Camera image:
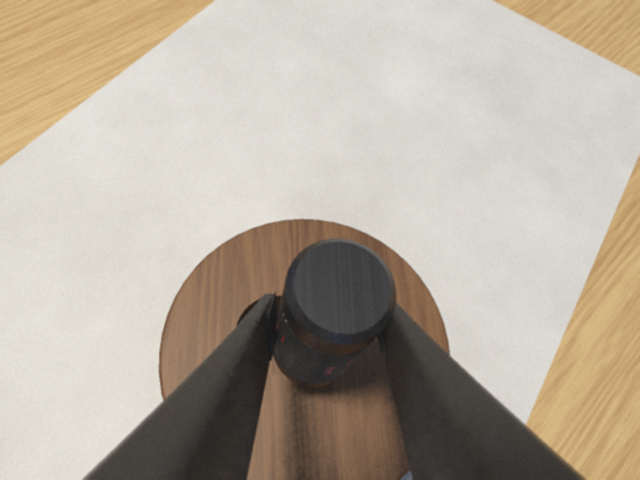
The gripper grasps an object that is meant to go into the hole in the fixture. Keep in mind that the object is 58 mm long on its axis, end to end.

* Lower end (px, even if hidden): (311, 347)
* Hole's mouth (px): (275, 333)
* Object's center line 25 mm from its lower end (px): (322, 325)
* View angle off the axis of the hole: 15°
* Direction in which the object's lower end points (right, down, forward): [-0.15, 0.46, 0.87]
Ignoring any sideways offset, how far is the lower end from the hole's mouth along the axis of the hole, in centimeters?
Unclear when looking along the axis: roughly 0.30 to 2.20 cm. A side view would settle it.
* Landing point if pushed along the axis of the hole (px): (308, 355)
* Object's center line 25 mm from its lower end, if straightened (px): (319, 328)
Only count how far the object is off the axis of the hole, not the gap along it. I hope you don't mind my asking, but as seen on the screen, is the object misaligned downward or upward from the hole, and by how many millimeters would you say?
Downward, 8.3 mm
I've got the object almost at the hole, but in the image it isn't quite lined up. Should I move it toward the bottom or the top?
top
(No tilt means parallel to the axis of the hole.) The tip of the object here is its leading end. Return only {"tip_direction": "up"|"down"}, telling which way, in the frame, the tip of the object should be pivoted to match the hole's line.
{"tip_direction": "up"}
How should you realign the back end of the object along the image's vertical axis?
Tilt it down
